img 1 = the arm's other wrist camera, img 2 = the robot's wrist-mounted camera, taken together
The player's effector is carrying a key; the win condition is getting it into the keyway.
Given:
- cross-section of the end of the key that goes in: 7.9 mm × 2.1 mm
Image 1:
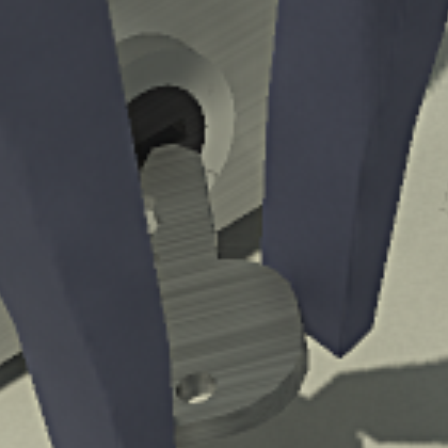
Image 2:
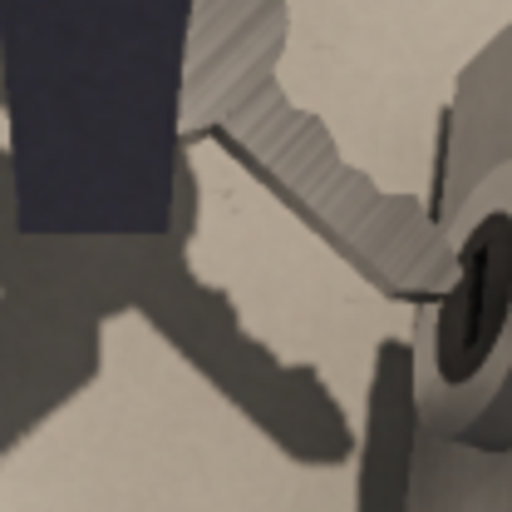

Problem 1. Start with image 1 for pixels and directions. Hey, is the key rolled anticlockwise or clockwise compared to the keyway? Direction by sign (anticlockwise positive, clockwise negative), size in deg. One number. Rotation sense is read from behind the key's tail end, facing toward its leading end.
3.1
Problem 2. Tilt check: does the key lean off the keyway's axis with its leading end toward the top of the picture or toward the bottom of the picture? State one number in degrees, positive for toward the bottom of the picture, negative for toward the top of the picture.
-25.4
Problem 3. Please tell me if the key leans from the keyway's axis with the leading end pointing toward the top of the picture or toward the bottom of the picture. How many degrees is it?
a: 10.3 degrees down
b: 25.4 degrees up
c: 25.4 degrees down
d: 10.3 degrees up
b
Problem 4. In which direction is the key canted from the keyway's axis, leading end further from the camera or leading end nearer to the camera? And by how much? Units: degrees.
Further, 16.0 degrees
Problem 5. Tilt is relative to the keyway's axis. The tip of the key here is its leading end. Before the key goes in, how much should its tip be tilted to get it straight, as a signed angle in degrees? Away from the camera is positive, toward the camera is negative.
-16.0°
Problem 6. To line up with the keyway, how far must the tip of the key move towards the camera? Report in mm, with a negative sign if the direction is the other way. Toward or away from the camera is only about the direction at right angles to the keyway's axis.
0.0
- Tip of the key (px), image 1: (165, 153)
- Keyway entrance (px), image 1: (154, 145)
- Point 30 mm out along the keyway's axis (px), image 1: (317, 264)
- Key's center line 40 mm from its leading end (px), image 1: (201, 404)
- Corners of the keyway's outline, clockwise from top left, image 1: (121, 153), (182, 117), (187, 137), (126, 173)
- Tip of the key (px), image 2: (449, 289)
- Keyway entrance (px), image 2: (476, 297)
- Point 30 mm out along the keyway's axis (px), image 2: (112, 186)
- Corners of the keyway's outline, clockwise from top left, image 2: (473, 255), (489, 242), (478, 342), (462, 354)
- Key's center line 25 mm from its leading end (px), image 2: (210, 70)
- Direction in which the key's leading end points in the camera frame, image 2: [0.74, 0.68, -0.06]
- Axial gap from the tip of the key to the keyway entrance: 2.2 mm
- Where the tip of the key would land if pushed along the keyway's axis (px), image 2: (476, 297)
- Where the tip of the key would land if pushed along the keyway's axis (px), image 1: (154, 145)
